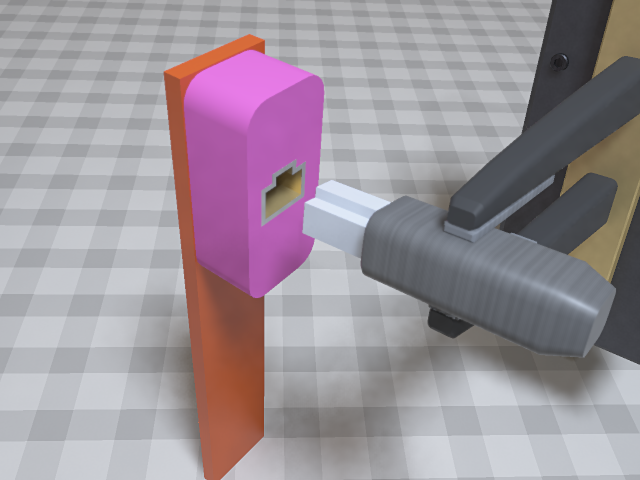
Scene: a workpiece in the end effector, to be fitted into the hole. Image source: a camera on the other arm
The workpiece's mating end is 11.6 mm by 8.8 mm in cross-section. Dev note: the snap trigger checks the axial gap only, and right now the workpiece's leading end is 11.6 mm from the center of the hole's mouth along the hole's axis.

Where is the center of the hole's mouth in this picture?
(283, 193)
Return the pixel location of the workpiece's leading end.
(320, 208)
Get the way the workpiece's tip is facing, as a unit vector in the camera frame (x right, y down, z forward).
[-0.79, -0.35, 0.51]
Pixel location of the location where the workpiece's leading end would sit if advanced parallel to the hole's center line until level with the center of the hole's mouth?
(276, 185)
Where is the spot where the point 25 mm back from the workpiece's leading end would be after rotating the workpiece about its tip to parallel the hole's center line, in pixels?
(429, 263)
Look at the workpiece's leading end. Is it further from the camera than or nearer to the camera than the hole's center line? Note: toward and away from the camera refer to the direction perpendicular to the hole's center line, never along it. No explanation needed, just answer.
nearer
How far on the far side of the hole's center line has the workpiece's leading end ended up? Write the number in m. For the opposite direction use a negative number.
-0.004
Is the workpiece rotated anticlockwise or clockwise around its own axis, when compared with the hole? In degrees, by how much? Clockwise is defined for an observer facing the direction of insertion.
clockwise, 10 degrees
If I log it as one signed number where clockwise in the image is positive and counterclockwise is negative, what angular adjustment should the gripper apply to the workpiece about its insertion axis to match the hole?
-10°
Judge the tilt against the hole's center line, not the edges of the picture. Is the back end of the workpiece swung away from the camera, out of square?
No
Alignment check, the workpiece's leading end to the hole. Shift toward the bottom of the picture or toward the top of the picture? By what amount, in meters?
down, 0.001 m
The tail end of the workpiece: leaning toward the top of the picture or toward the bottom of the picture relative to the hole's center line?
up
